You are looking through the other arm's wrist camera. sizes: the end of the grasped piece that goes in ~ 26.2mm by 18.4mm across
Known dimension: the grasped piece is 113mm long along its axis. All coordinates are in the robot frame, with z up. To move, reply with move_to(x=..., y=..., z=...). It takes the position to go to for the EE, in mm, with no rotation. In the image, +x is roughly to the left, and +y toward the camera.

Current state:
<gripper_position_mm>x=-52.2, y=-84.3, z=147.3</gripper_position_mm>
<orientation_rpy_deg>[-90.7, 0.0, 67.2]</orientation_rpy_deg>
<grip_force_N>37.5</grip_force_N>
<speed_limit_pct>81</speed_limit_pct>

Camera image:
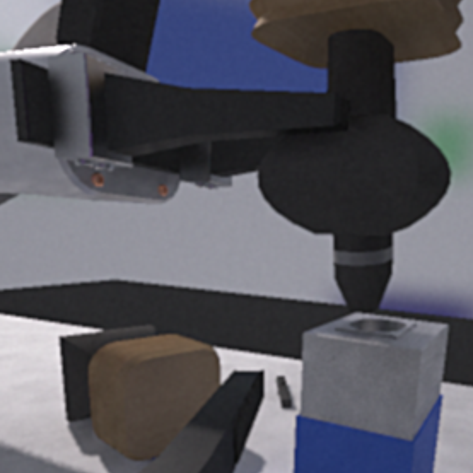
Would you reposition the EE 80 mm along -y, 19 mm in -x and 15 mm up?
move_to(x=-71.2, y=-164.3, z=162.3)
